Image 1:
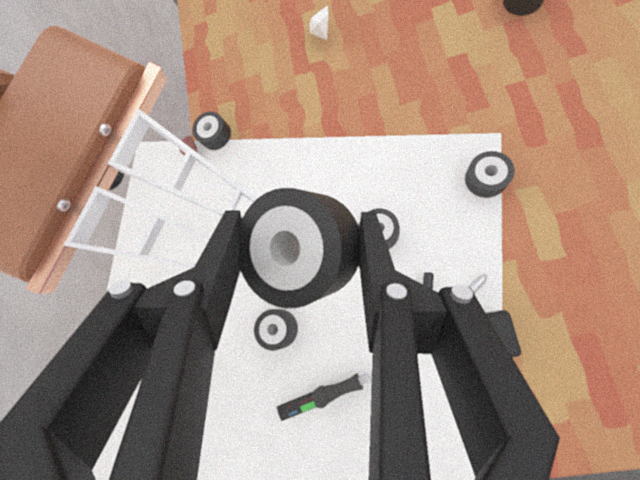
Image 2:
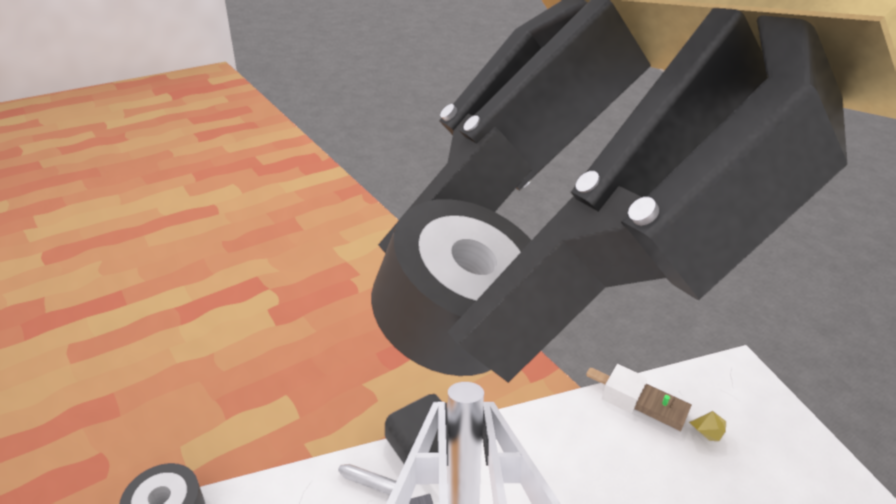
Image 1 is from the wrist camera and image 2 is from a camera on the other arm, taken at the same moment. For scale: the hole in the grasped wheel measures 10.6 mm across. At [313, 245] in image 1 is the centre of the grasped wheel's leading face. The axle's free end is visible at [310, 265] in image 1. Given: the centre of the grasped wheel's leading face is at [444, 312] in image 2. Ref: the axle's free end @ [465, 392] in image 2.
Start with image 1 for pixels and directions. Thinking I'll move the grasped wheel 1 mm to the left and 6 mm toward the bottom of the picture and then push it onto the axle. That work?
No. Swing the grasped wheel's tail end 27° to the right and 9° toward the top of the picture, pivoting on its leading end. Then make that move, and push it straight on.
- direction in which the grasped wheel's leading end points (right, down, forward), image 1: [0.42, -0.03, 0.91]
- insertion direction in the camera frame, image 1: [-0.04, 0.13, 0.99]
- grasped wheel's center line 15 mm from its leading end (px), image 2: [466, 270]
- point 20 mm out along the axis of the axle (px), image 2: [467, 321]
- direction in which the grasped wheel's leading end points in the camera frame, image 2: [-0.33, 0.69, 0.65]
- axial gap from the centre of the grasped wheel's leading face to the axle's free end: 23 mm
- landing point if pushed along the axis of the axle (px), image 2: [444, 395]
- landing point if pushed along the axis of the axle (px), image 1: [312, 251]
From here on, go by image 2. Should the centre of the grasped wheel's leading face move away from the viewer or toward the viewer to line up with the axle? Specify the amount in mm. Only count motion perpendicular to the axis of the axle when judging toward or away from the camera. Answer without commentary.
away, 2 mm
